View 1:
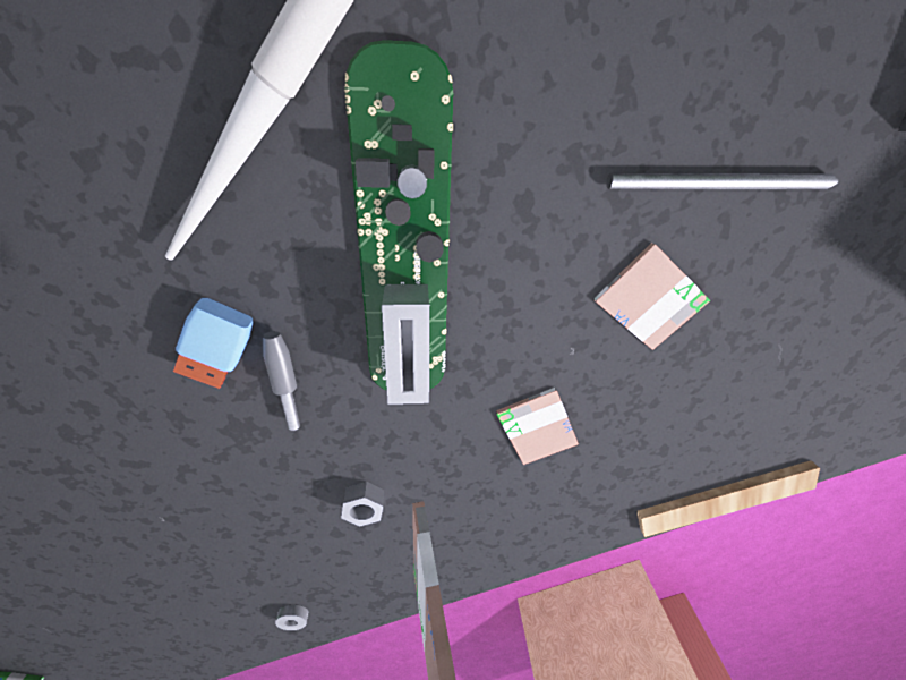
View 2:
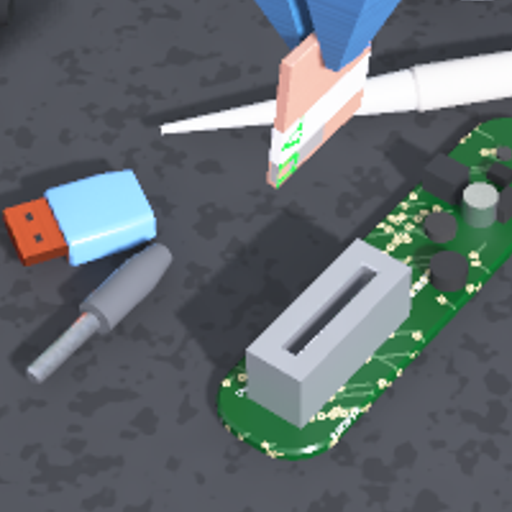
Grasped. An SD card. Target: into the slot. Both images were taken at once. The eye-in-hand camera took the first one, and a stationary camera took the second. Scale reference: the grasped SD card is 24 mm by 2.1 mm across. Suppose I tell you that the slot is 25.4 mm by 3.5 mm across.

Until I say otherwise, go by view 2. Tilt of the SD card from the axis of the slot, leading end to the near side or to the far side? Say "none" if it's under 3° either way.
far side
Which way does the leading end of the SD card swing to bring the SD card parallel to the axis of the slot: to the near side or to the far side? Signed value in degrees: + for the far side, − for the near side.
-6
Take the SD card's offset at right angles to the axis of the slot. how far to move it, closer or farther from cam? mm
farther, 7.9 mm
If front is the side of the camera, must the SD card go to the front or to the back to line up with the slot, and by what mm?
To the back, 7.9 mm.
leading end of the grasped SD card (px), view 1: x=418, y=539
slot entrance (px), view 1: x=407, y=358
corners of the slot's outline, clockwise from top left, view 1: x=399, y=320, x=412, y=320, x=413, y=391, x=402, y=392
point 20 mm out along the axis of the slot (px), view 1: x=406, y=402
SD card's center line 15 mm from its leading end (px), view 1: x=431, y=624
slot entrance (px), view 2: x=330, y=308
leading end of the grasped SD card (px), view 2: x=314, y=144
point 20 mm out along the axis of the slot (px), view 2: x=330, y=236
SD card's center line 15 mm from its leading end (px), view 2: x=322, y=88
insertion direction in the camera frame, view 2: [-0.05, 0.75, 0.66]
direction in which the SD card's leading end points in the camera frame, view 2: [-0.15, 0.67, 0.72]
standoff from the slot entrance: 52.1 mm
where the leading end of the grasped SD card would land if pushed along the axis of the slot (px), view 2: x=315, y=340
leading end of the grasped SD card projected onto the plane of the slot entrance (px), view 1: x=416, y=379
